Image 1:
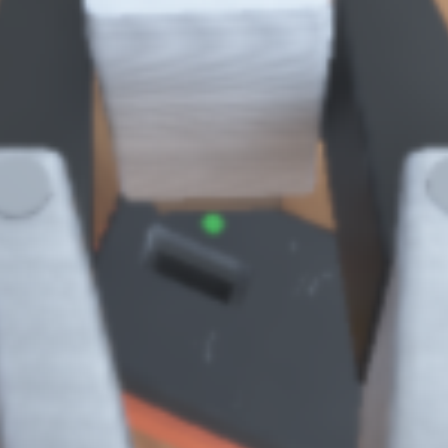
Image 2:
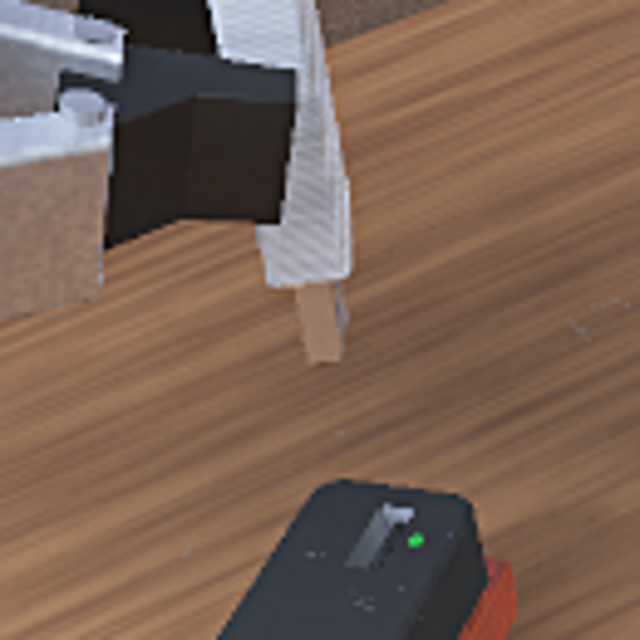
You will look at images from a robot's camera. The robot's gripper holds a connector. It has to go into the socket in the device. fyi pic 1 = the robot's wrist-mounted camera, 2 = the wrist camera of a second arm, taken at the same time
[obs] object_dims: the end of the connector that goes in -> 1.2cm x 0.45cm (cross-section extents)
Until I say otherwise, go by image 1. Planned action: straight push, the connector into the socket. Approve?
No. Tilt the connector's back end 5° right and 2° toward the bottom of the picture, pivoting on its tip. Twist it 24° clockwise, as seen from its back end. Then slide it straight in.
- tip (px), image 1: x=218, y=188
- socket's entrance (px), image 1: x=195, y=266
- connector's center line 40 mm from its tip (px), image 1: x=208, y=15
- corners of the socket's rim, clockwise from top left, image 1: x=153, y=224, x=254, y=268, x=239, y=310, x=136, y=264
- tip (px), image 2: x=327, y=338
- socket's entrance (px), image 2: x=379, y=537
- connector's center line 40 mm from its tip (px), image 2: x=268, y=29
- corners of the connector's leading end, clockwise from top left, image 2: x=310, y=316, x=346, y=313, x=345, y=361, x=308, y=365
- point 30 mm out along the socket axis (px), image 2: x=333, y=356
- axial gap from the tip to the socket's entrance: 33 mm
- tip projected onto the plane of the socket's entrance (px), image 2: x=378, y=537
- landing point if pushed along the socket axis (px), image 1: x=196, y=267
